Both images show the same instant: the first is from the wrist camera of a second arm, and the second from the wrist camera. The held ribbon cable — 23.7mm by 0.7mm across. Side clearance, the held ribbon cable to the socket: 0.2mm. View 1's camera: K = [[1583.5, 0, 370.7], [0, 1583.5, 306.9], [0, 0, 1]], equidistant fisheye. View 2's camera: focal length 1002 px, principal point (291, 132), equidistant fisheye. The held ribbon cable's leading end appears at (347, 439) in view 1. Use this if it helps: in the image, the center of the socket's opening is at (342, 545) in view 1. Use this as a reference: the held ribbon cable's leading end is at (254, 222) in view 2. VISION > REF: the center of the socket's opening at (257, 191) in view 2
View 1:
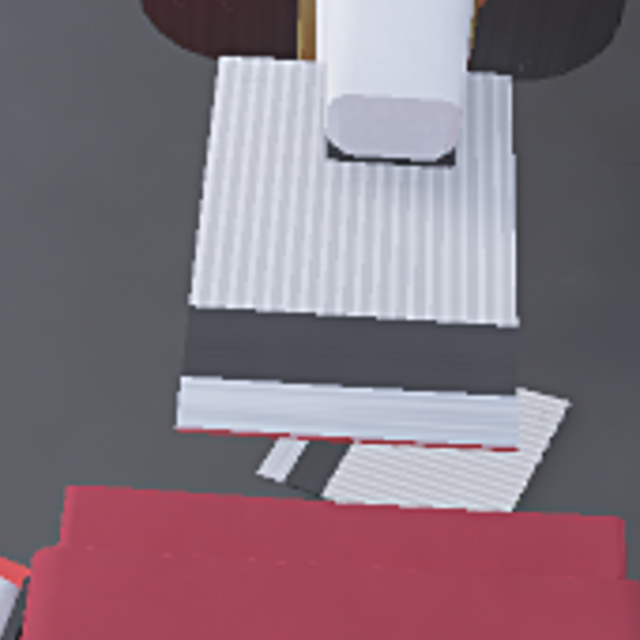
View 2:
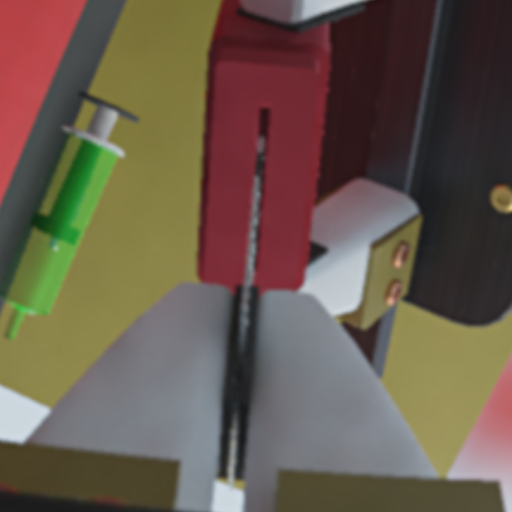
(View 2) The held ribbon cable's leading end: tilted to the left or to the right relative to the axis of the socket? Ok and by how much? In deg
0 deg
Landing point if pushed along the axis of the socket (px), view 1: (342, 545)
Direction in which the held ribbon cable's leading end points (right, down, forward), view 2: [0.02, -0.43, 0.90]
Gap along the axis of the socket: 8 mm
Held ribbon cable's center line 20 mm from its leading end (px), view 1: (358, 208)
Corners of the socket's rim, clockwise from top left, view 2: (259, 107), (268, 108), (255, 267), (246, 267)
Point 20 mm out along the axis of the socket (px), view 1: (354, 295)
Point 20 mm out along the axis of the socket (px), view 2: (249, 276)
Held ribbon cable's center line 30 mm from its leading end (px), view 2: (239, 376)
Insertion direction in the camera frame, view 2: [0.02, -0.43, 0.90]
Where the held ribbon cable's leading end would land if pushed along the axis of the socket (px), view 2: (257, 191)
